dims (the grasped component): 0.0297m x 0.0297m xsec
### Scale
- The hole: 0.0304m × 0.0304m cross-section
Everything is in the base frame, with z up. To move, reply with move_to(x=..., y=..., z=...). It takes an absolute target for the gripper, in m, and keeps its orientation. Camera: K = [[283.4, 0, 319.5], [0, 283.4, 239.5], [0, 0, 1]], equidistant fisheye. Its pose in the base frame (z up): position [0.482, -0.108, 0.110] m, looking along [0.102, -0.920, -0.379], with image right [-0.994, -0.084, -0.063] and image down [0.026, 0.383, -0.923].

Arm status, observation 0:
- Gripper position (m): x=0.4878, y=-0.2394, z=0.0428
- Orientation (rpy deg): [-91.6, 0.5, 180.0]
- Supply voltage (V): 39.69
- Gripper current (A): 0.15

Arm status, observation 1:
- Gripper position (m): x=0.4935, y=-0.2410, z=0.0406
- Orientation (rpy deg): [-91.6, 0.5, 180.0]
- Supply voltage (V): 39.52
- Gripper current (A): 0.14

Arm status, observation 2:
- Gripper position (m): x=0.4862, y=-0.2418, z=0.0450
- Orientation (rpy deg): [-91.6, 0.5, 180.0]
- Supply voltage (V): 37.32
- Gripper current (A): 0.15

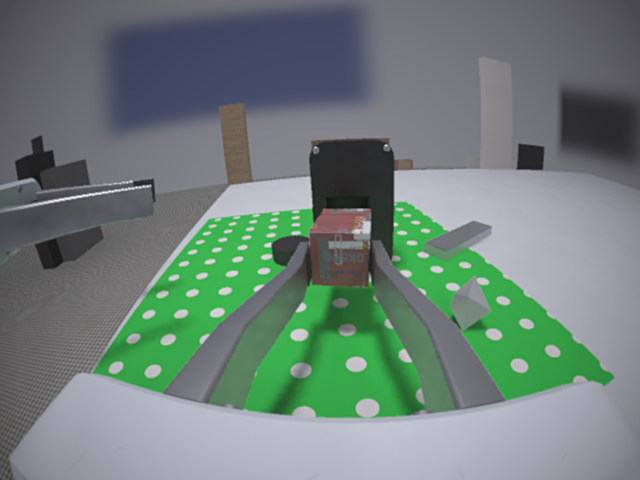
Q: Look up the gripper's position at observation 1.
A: x=0.4935, y=-0.2410, z=0.0406

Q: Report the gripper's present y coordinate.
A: -0.2418 m
